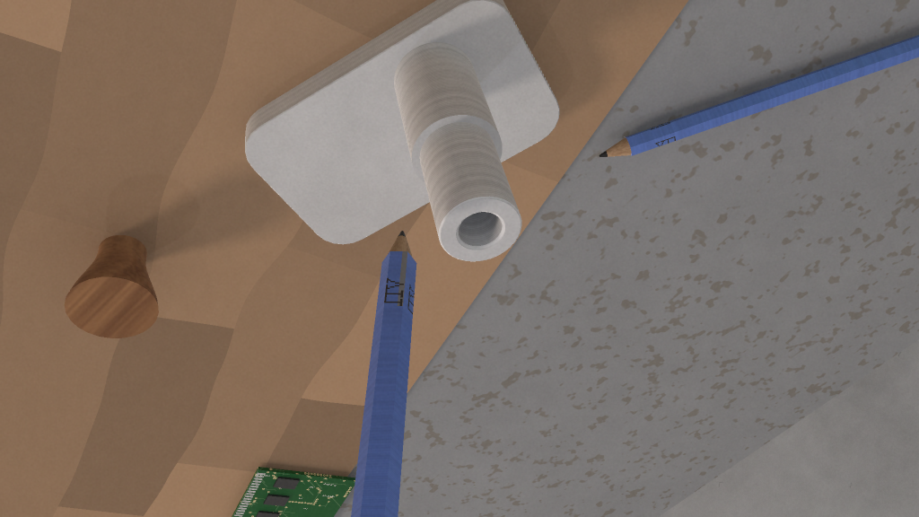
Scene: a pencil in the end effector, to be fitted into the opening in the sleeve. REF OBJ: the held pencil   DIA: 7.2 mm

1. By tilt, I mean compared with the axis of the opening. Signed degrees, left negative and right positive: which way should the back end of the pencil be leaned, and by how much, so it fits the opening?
+11°

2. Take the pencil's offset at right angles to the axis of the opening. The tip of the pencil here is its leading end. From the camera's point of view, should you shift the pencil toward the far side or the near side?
The far side

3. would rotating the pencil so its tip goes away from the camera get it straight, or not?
no

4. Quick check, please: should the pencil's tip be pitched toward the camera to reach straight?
Yes

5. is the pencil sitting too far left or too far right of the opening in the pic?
too far left

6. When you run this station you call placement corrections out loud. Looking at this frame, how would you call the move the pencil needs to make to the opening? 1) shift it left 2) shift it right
2

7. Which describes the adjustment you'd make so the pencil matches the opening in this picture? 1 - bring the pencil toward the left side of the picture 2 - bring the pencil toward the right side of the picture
2
